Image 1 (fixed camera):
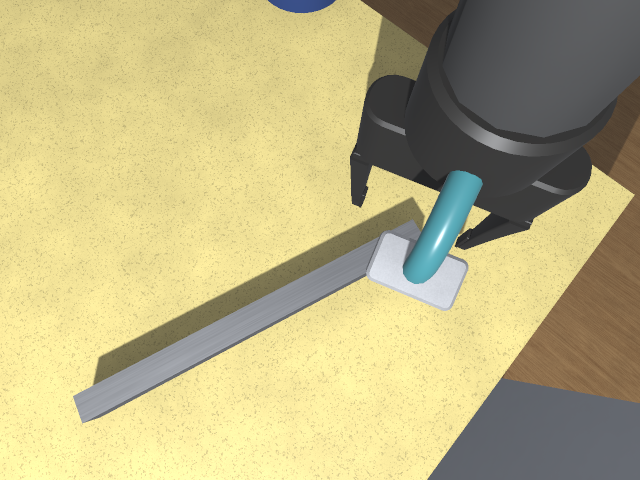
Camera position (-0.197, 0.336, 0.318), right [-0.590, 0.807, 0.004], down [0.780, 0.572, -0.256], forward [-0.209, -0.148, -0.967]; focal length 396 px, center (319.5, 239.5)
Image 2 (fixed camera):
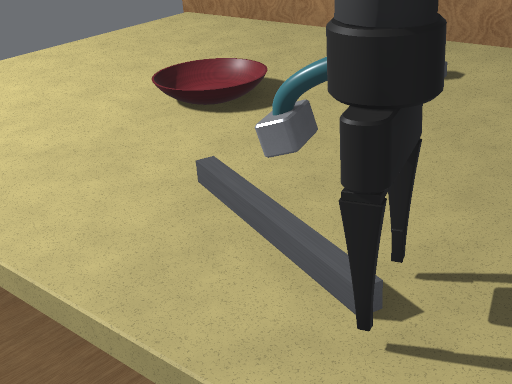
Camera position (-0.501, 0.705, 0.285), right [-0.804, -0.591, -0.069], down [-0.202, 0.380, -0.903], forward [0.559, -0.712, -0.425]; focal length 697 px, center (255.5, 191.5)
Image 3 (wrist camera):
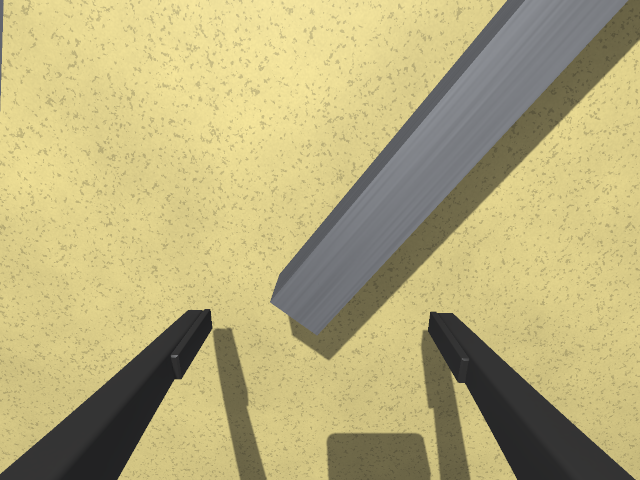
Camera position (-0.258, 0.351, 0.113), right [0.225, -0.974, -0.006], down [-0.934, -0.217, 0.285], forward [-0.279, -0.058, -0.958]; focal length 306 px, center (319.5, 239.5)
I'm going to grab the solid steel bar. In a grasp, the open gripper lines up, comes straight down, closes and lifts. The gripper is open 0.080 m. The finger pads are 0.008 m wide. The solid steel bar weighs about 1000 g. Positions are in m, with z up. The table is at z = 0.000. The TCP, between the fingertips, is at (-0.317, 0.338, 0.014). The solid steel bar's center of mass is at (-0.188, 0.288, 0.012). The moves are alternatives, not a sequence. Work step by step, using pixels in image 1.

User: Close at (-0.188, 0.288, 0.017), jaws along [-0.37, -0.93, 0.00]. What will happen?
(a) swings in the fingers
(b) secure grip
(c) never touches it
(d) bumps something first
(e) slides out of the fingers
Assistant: Open fingertips: (234, 270) and (287, 362)
Their height above the table: 0.017 m
Way in: clear.
The fingers overlap it by 0.006 m from their tips.
Width at the pads: 0.020 m
Once gripped, the pads press on it about 5° from head-on.
Weight: about 1000 g
Center of mass: (260, 315), 0.000 m horizontally from the middle of where it's gripped
The pads can hold that.
Answer: b

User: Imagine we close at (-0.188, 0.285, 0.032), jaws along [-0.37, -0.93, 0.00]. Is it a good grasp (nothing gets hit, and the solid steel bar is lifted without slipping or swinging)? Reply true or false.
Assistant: Open fingertips: (226, 264) and (282, 360)
Their height above the table: 0.032 m
Way in: clear.
Between the pads: nothing. They close 0.009 m short of it.
Answer: false
